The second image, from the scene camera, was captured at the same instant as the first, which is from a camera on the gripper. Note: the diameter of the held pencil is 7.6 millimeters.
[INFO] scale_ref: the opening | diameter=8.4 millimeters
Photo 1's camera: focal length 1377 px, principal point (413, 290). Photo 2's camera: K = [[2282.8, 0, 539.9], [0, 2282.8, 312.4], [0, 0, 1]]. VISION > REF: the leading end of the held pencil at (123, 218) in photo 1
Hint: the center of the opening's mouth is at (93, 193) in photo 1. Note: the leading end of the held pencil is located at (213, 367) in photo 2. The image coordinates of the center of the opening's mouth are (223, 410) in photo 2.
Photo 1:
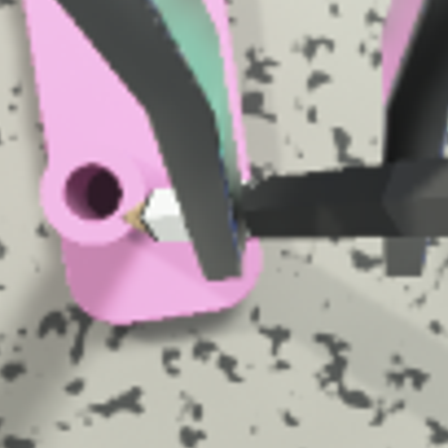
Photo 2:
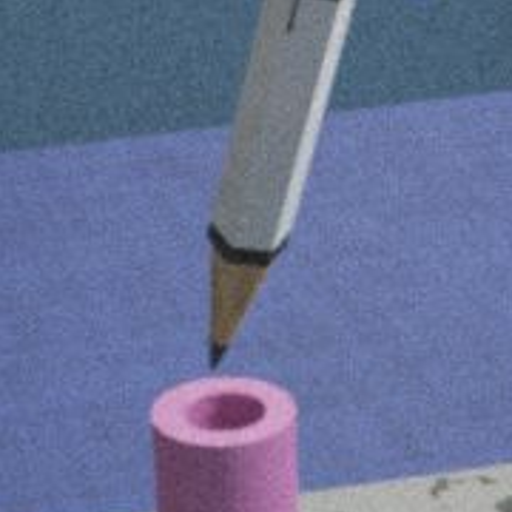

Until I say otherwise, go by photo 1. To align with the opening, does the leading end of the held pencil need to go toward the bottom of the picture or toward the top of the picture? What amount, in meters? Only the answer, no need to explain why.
up, 0.0034 m

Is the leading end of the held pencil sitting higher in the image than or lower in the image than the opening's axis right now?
lower

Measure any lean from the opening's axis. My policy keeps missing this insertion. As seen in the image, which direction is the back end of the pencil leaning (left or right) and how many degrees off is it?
Right, 22 degrees

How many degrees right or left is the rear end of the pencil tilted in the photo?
22° right.

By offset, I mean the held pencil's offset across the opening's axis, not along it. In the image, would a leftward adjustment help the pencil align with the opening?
Yes

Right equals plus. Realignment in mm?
-4.8 mm

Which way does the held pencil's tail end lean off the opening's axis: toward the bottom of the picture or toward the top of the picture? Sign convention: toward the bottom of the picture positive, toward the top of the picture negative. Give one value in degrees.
-2

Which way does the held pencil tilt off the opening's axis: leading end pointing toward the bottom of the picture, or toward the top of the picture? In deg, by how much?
down, 2°
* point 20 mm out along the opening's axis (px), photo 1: (78, 193)
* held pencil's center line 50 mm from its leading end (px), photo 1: (269, 208)
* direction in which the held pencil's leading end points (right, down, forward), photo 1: [-0.50, -0.02, 0.87]
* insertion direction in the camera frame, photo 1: [-0.14, -0.07, 0.99]
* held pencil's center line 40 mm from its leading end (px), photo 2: (294, 57)
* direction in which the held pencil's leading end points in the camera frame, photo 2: [-0.27, 0.70, 0.66]
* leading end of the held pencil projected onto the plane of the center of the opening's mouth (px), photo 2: (215, 438)
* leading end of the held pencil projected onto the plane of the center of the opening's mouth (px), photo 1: (127, 217)

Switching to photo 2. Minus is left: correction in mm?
0.9 mm

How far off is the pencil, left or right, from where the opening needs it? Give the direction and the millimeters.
0.9 mm left
